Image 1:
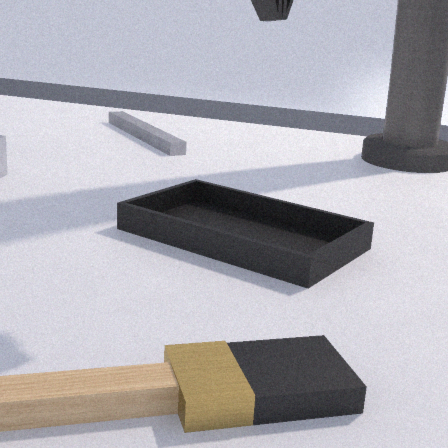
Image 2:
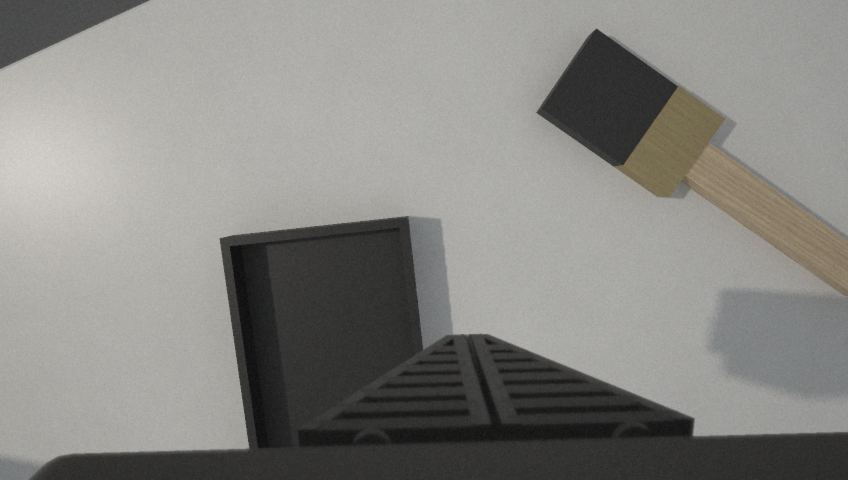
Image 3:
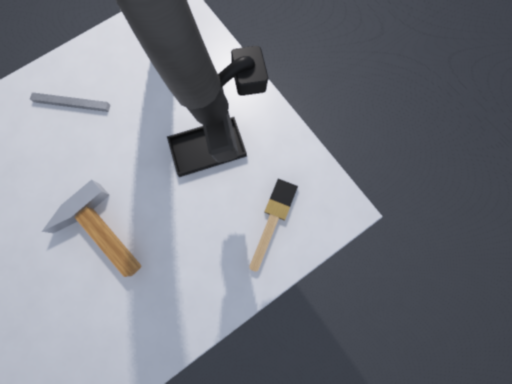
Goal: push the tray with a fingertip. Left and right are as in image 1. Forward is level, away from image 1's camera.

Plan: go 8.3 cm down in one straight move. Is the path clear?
Yes.
